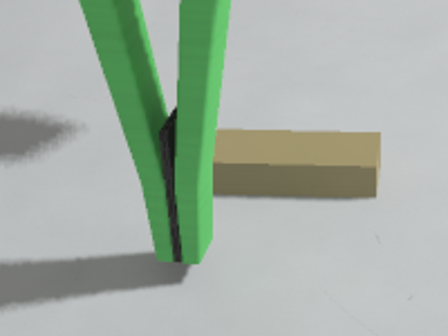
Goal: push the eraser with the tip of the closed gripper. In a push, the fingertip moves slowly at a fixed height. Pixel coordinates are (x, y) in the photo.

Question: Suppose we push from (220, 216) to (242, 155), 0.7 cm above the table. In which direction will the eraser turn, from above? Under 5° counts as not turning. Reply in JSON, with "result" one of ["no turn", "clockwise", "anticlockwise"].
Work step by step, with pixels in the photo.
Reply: In the photo, it goes mostly up.
The center of mass is at (295, 162).
The push's line passes left of the center of mass.
Pushing up, left of the center of mass, turns it clockwise.
Answer: {"result": "clockwise"}
